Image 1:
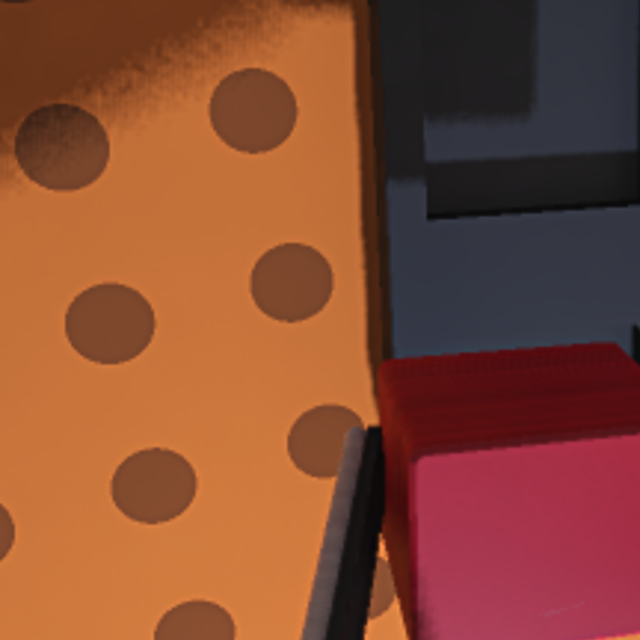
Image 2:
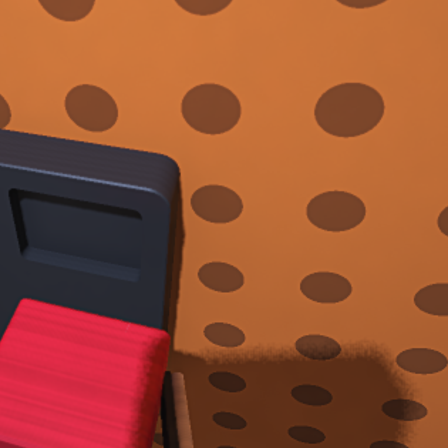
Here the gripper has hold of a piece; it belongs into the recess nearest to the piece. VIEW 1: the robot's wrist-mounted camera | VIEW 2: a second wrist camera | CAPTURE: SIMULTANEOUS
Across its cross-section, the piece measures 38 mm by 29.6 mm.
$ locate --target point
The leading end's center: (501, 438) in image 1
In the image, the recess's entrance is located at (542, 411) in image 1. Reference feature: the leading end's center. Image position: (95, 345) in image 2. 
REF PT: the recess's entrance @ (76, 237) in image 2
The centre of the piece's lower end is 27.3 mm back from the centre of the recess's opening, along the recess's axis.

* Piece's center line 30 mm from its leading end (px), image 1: (554, 535)
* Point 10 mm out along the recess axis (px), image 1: (557, 434)
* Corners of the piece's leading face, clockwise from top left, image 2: (24, 297), (168, 331), (161, 389), (35, 357)
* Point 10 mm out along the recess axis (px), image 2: (64, 262)
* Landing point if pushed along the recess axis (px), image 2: (122, 265)
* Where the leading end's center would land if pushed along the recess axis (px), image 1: (466, 375)
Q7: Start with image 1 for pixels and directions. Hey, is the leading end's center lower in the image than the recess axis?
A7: No
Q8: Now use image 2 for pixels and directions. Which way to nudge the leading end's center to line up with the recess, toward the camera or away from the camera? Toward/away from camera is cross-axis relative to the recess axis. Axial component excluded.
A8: Toward
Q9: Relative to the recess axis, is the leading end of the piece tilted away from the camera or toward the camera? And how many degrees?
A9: 0.0°
